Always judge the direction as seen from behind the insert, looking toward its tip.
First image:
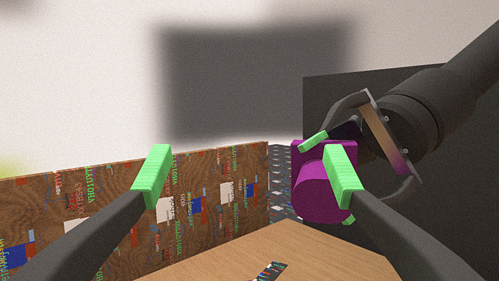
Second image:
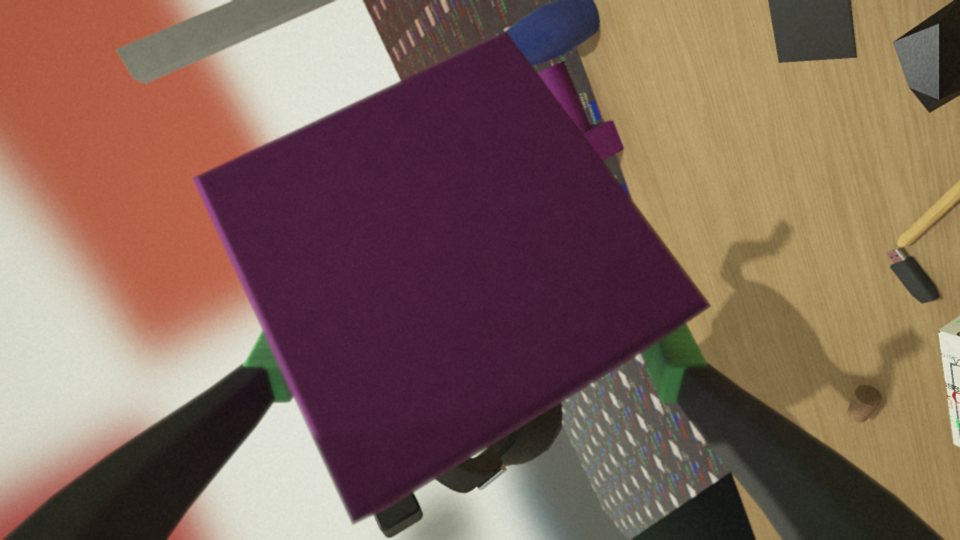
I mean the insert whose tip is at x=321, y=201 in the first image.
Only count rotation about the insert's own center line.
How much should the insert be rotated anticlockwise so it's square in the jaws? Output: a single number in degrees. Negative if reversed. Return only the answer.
-30
